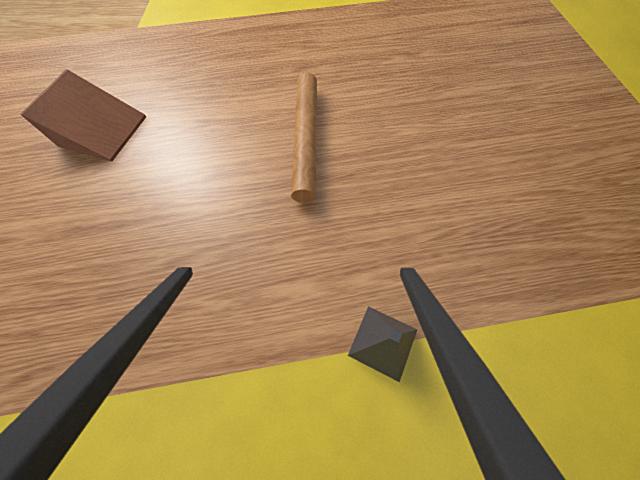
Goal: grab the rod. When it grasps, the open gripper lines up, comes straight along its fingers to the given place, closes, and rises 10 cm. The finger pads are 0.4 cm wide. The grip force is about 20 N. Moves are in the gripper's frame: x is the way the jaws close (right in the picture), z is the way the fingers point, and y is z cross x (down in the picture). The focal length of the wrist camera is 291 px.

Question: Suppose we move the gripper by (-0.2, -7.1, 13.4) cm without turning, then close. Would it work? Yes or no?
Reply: No
